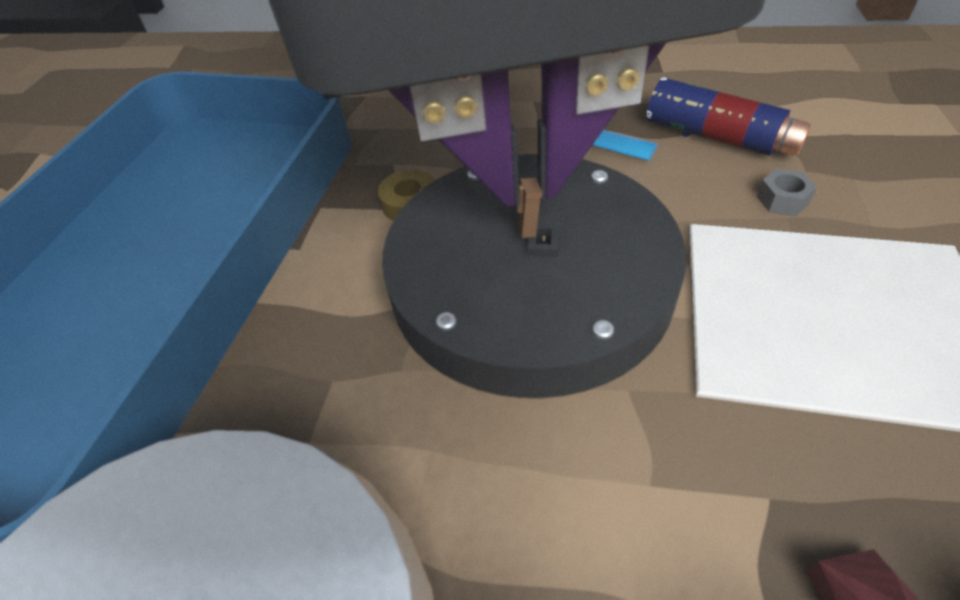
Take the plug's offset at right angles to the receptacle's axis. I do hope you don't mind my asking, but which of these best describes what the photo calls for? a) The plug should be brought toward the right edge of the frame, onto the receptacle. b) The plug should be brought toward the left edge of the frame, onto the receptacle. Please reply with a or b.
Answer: a

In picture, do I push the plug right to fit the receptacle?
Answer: Yes

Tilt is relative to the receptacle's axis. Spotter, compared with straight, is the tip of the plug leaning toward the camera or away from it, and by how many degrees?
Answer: Toward the camera, 8°

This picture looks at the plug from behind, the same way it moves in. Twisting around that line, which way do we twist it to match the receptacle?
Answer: Clockwise.

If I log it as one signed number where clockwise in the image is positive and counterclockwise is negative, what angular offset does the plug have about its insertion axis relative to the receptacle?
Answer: -16°

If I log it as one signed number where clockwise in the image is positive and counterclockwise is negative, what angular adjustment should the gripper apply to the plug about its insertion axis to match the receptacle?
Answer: 16°

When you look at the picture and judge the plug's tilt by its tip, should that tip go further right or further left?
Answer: The tip should go further right.

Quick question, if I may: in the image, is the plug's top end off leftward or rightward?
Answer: It is off 5° rightward.

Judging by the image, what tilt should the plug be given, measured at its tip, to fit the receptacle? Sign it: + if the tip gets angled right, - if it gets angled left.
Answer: 5°
